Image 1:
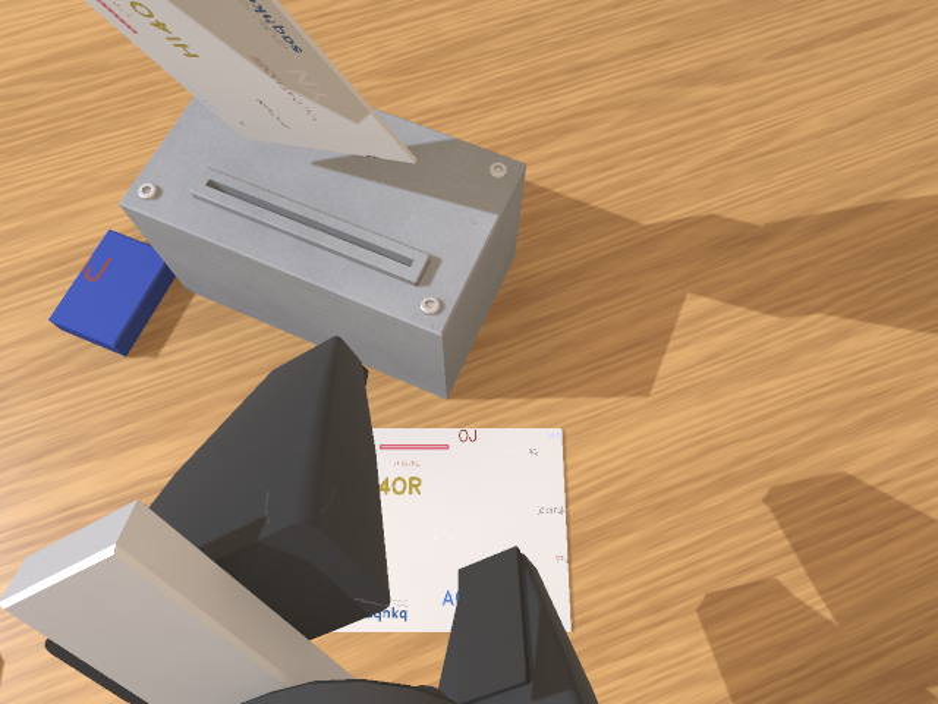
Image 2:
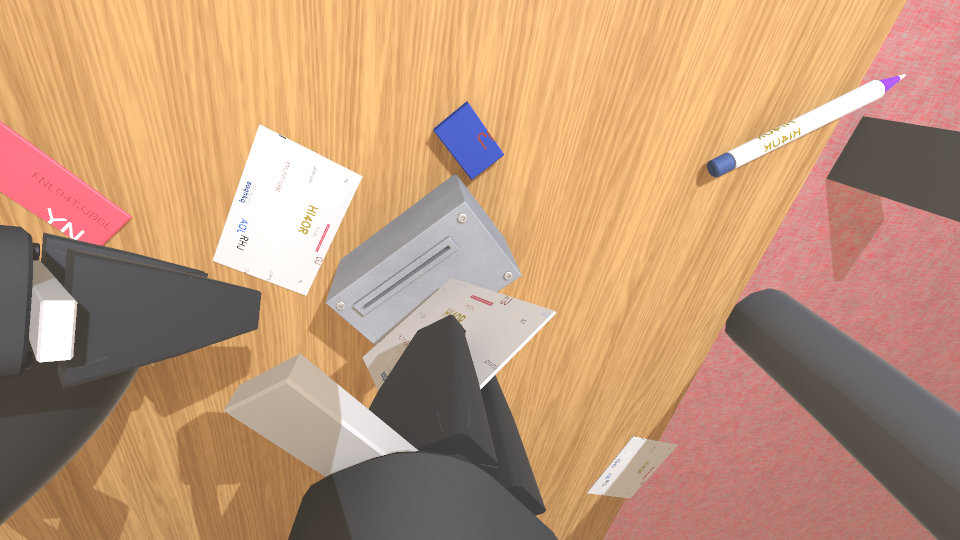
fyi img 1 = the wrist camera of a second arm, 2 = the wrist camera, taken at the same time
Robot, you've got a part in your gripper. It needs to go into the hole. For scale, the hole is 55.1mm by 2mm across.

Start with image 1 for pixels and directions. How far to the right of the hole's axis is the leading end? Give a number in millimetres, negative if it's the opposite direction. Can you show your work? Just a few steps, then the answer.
Leading end at [322, 148], hole at [307, 221]
Gap along the axis ≈ 20.1 mm
Pushed straight in, it lands at [337, 200]
Its miss has a component of 35.6 px to the right
Scale that way ≈ 4.21 px/mm
Offset = 35.6 / 4.21 = 8.5 mm
=> 8.5
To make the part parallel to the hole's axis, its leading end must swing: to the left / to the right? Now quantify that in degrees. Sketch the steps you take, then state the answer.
Leading end at [322, 148]
30 mm back along its center line: [221, 50]
If it were straight, that would be at [291, 43]
The difference has a component of 69.7 px to the left
At about 5.63 px/mm, that's 69.7 / 5.63 = 12.4 mm
Its rear end leans asin(12.4 / 30) = 24° that way, so its leading end points to the right
=> Left, 24°
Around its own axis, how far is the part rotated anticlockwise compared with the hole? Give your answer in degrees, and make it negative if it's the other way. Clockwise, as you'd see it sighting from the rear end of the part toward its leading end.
-3
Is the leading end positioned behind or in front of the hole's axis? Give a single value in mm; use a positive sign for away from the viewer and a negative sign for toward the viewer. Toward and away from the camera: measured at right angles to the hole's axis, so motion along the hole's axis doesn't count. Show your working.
Image 1: leading end at [322, 148], hole at [307, 221]
Image 2: leading end at [409, 316], hole at [404, 278]
Let g be the gap along the axis, d the offset away from image 1's camera, and s the offset to the right in image 1
s ≈ 8.4 mm
In image 1 it looks 13.5 mm out along the axis: 0.55 g + 0.84 d - 0.04 s = 13.5
In image 2 it looks 2.6 mm across the axis (right is positive): 1.0 d - 0.07 s = 2.6
Solving: g = 20.3 mm, d = 3.2 mm
=> 3.2
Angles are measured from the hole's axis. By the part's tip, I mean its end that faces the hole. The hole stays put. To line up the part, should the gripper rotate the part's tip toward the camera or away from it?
Rotate the tip 13° away from the camera.
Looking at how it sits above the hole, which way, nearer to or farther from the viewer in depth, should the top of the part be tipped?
Toward the viewer
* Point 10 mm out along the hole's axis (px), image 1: [298, 198]
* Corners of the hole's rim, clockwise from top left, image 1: [210, 179], [412, 259], [409, 266], [206, 185]
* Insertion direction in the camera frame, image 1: [0.00, 0.36, 0.93]
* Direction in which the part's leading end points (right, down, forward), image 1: [0.46, 0.37, 0.81]
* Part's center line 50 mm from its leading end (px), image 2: [444, 345]
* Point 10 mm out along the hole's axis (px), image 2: [404, 289]
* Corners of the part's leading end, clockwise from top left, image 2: [364, 355], [449, 279], [450, 281], [366, 356]
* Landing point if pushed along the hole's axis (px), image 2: [409, 293]
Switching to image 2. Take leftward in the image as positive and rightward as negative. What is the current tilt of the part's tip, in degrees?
14°
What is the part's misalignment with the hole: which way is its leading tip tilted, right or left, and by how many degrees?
Left, 14 degrees
